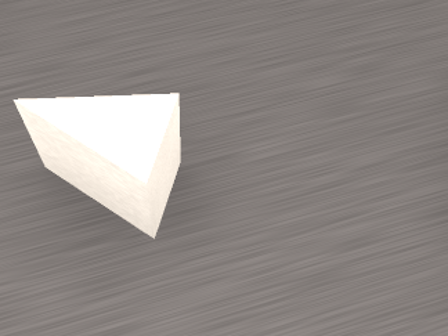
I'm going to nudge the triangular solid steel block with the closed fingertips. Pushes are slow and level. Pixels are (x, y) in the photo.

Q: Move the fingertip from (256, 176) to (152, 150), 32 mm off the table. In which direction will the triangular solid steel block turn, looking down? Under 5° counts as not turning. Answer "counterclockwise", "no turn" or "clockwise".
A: no turn
